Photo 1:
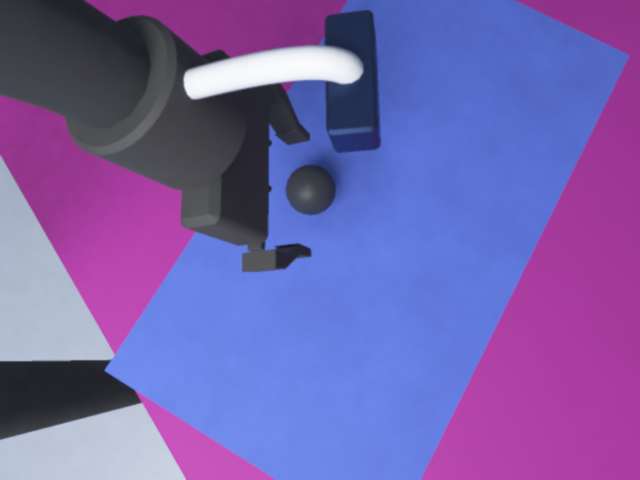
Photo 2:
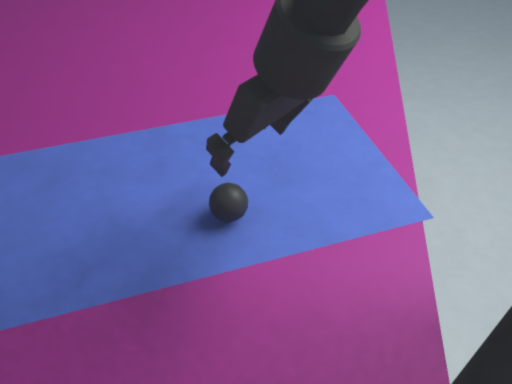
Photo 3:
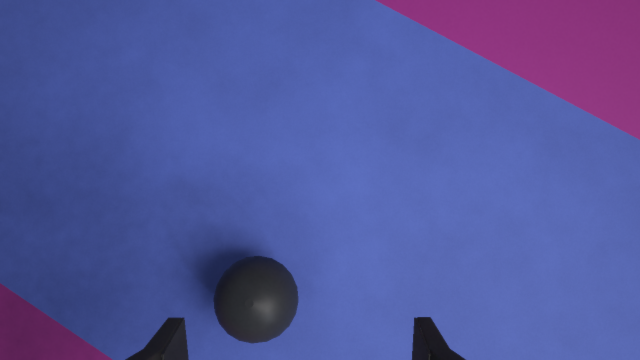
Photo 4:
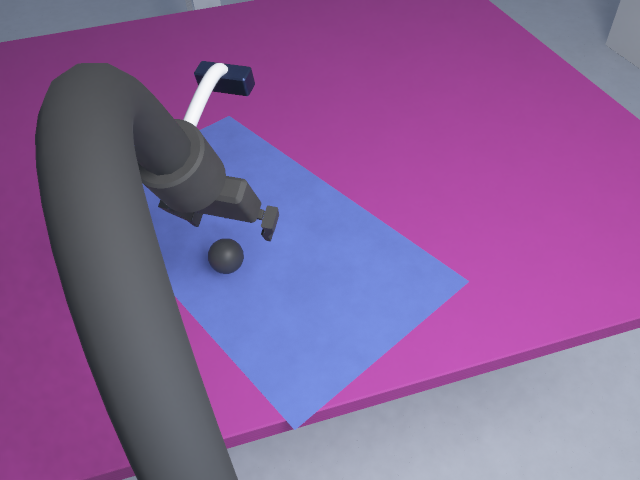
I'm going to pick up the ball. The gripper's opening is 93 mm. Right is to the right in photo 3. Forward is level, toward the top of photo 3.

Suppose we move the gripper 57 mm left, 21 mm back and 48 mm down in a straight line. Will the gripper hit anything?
No.
